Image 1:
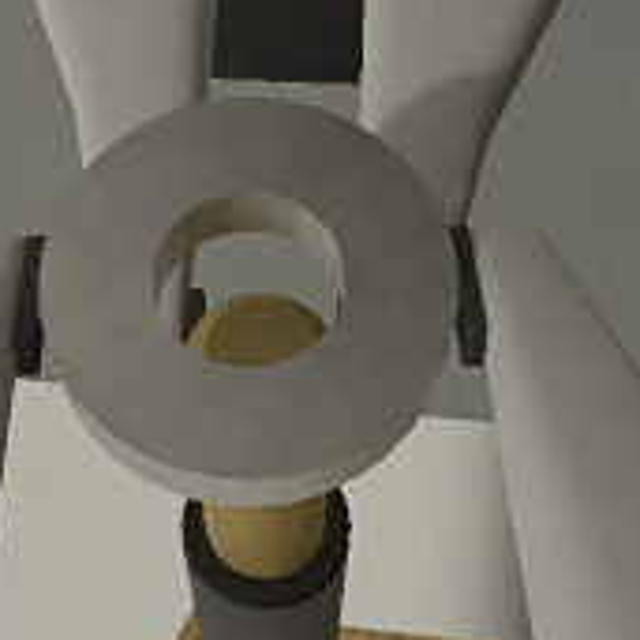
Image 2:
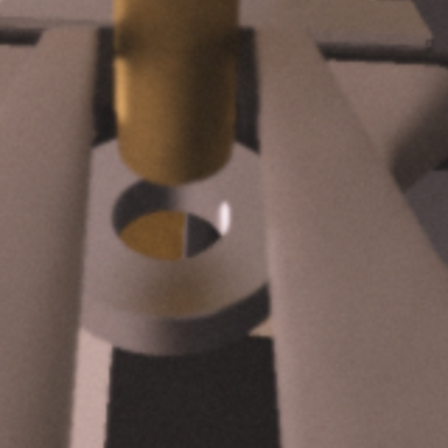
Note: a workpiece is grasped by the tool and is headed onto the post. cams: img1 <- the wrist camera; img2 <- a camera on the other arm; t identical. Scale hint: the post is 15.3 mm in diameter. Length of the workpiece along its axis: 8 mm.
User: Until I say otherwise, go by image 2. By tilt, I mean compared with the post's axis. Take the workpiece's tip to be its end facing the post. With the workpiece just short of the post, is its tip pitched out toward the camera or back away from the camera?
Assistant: Out toward the camera

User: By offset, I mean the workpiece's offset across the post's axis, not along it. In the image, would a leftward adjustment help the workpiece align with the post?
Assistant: No

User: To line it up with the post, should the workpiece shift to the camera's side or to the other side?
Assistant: the camera's side
